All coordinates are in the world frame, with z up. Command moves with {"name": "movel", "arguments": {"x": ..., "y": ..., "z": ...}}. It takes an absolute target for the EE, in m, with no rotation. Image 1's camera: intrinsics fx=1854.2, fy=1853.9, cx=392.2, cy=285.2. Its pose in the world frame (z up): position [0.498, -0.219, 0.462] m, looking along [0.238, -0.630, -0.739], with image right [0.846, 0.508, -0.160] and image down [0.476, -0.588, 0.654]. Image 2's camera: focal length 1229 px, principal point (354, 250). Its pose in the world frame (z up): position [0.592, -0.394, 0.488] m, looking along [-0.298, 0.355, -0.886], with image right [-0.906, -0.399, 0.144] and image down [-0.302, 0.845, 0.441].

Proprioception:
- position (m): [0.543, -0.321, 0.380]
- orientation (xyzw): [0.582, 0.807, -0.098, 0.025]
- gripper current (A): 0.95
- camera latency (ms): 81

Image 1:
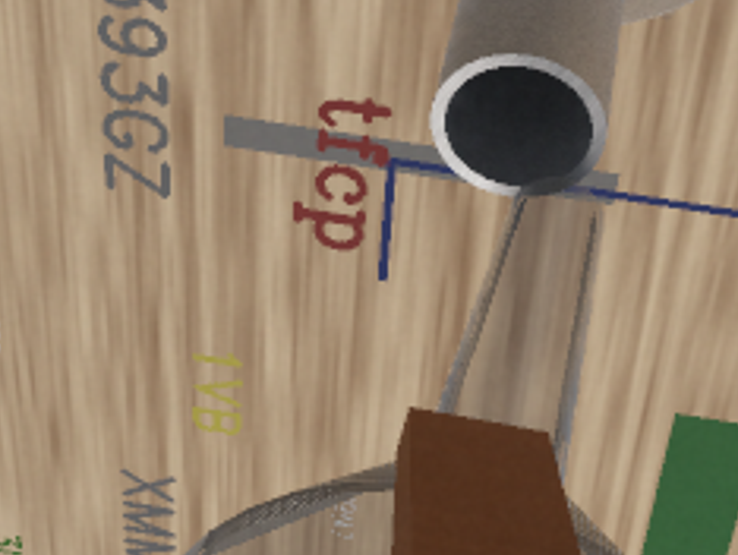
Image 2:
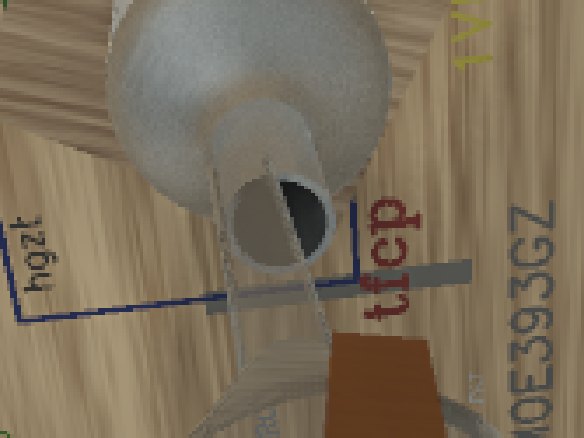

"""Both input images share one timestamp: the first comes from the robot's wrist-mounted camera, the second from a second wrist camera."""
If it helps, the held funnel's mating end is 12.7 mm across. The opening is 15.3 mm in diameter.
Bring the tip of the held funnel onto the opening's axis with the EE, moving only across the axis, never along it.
{"name": "movel", "arguments": {"x": 0.534, "y": -0.314, "z": 0.380}}
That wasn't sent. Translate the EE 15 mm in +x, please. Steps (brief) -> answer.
Now at [0.543, -0.321, 0.380]
Move by [0.015, 0.000, 0.000]
x: 0.543 + 0.015 = 0.558
y: -0.321 + 0.000 = -0.321
z: 0.380 + 0.000 = 0.380
Answer: {"name": "movel", "arguments": {"x": 0.558, "y": -0.321, "z": 0.380}}
